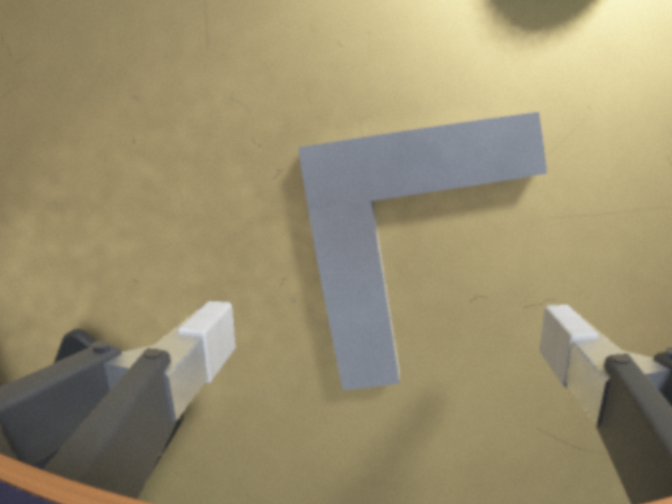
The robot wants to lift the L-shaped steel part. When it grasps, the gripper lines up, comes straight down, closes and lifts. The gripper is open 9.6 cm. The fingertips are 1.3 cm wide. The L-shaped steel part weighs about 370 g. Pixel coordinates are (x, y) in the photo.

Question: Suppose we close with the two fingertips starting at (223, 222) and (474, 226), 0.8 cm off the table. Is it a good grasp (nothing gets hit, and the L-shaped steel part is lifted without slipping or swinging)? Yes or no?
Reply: Yes
